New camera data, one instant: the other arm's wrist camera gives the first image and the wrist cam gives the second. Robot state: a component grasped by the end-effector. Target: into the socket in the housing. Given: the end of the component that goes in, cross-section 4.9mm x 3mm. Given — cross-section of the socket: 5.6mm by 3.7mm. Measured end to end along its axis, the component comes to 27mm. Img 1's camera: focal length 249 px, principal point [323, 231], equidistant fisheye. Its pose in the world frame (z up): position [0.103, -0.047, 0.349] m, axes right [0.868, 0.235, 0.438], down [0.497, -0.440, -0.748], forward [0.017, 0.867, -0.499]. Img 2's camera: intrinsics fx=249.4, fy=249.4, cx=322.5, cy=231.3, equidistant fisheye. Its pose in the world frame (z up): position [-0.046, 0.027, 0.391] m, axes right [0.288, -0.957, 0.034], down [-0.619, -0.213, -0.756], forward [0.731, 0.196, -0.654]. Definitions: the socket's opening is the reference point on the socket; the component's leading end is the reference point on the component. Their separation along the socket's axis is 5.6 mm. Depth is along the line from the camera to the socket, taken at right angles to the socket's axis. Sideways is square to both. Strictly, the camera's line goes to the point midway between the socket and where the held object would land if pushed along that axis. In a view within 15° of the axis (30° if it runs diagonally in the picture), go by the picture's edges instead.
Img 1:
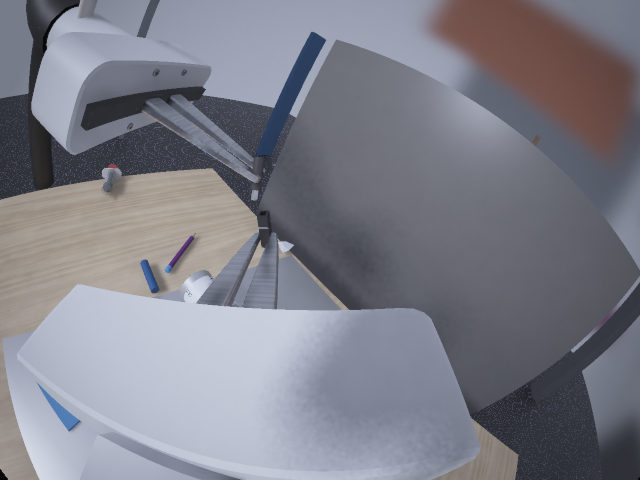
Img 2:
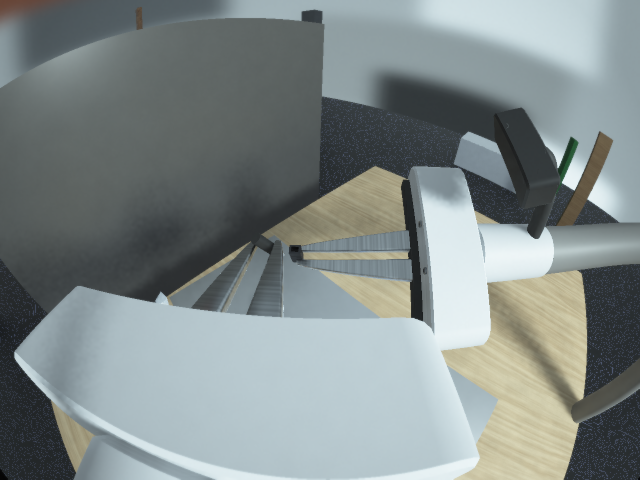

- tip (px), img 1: [254, 200]
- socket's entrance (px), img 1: [263, 213]
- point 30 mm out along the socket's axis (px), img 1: [257, 165]
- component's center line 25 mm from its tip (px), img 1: [258, 161]
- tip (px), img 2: [282, 255]
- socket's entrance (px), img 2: [294, 249]
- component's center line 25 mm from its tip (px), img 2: [257, 239]
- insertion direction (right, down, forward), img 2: [0.01, 0.39, 0.92]
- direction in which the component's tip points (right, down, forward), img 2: [0.48, 0.45, 0.75]
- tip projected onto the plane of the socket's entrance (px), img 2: [283, 258]
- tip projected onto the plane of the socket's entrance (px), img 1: [255, 208]
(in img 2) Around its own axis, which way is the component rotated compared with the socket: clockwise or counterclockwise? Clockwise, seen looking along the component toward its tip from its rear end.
counterclockwise
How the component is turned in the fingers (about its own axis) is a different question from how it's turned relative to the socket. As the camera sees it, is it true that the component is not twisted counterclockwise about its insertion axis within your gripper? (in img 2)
No
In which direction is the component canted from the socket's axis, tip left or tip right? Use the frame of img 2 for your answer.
right
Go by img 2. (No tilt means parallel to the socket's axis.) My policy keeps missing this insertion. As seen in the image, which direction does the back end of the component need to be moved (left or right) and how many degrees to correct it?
Right, 22 degrees
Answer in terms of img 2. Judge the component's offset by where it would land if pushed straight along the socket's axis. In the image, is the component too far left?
Yes
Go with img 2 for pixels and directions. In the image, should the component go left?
No
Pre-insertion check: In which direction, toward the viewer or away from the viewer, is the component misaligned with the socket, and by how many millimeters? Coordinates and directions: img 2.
Toward the viewer, 2.6 mm
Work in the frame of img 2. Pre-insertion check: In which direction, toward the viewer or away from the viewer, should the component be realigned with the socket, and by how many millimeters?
Away from the viewer, 2.6 mm
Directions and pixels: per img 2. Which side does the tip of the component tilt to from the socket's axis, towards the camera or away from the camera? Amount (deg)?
towards, 20°
